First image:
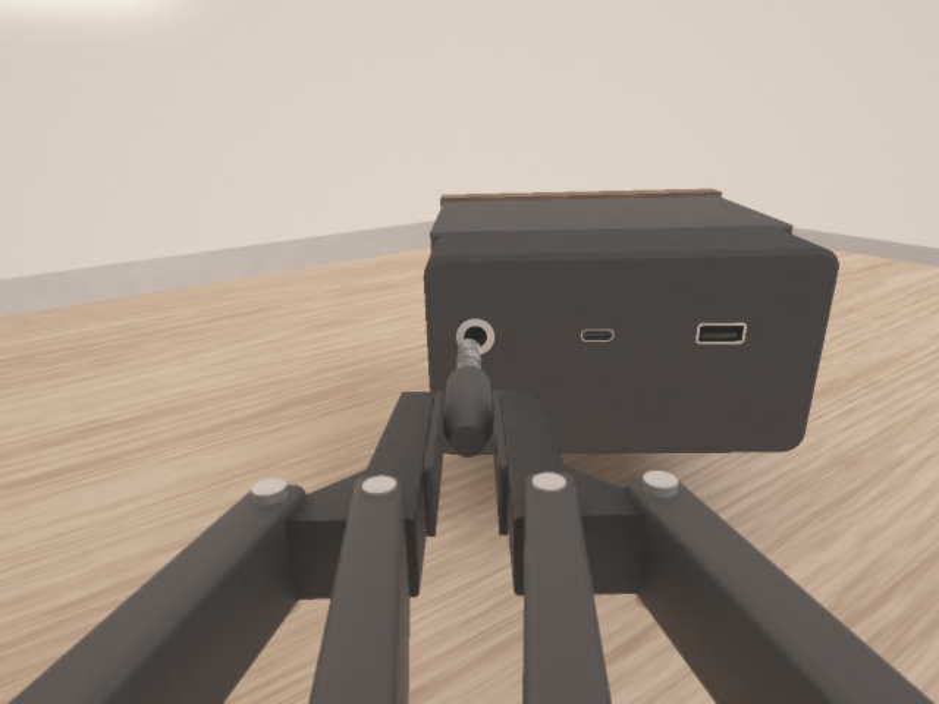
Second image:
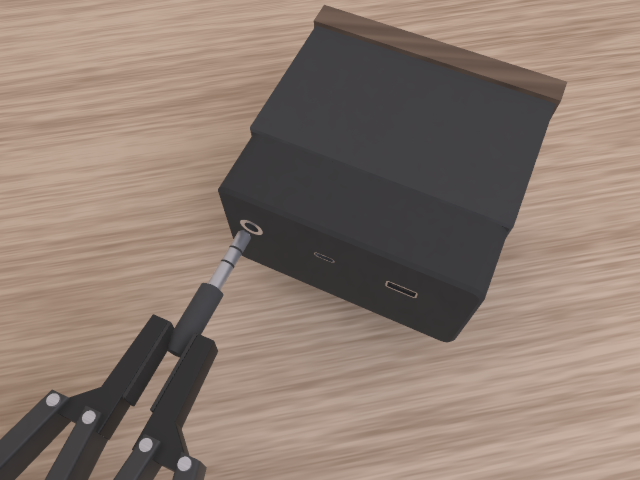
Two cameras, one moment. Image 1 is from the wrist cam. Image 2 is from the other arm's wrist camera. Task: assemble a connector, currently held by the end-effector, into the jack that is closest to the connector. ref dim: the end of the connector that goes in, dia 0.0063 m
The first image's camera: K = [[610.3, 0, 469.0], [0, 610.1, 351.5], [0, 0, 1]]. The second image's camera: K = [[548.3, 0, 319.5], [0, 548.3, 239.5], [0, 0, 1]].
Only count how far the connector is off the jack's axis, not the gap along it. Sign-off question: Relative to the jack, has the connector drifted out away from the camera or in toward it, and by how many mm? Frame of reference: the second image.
Out away from the camera, 3 mm

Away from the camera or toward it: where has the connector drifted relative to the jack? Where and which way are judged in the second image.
Away from it

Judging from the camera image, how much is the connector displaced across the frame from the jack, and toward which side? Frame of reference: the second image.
1 mm toward the left

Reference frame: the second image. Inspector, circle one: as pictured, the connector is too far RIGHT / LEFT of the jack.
Left

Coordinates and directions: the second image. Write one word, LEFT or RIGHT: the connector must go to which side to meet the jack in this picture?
RIGHT

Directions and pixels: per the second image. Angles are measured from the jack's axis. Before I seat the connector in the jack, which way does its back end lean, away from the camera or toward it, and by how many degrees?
Toward the camera, by 4 degrees.

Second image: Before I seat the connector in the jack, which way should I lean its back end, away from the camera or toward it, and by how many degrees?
Away from the camera, by 4 degrees.
